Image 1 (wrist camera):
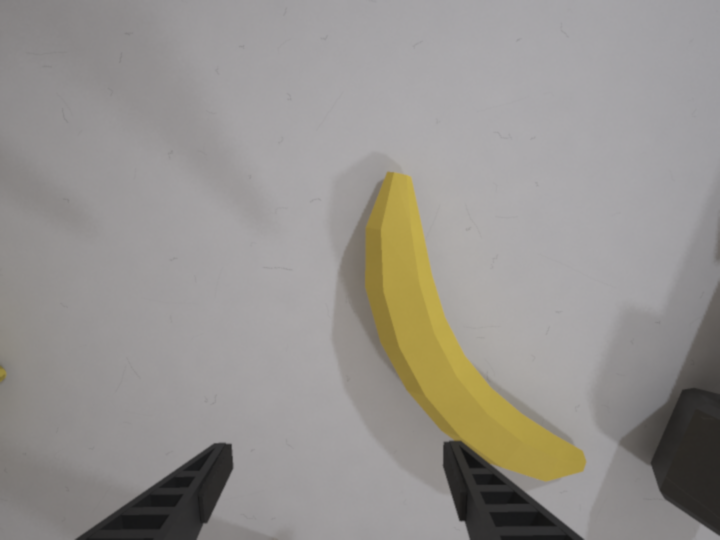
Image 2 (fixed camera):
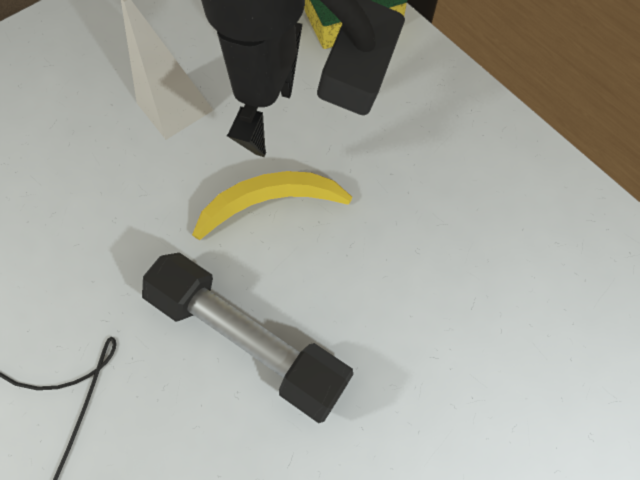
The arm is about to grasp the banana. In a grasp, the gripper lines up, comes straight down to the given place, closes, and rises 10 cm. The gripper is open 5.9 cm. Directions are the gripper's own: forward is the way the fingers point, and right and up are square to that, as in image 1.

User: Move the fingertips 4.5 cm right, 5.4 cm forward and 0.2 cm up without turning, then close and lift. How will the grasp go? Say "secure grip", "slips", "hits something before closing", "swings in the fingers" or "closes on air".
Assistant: secure grip
